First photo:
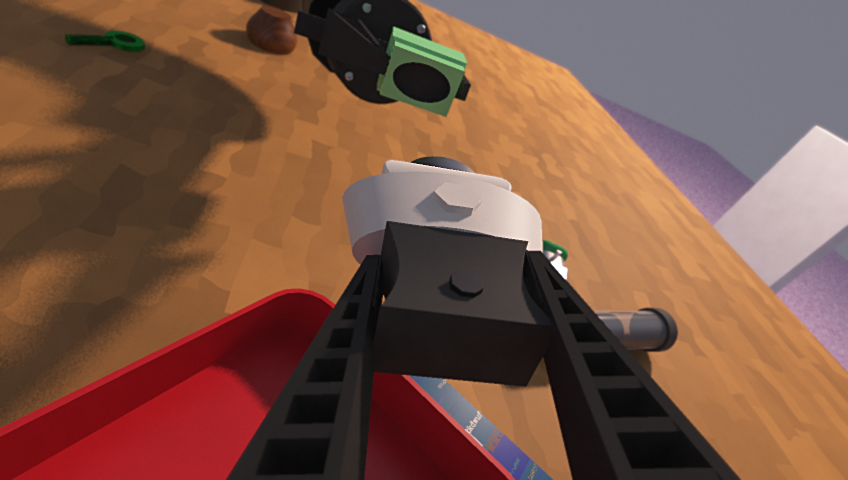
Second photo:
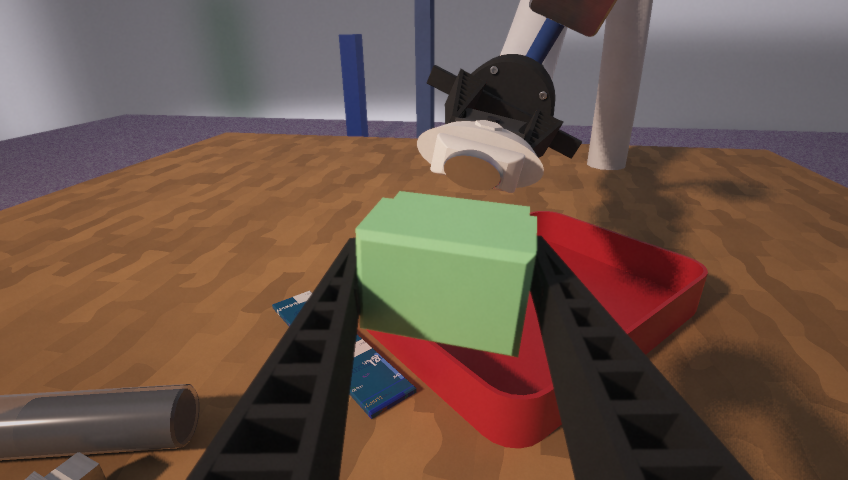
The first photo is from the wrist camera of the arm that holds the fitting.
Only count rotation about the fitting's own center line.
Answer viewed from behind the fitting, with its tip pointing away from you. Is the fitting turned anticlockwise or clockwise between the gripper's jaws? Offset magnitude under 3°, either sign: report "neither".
Clockwise
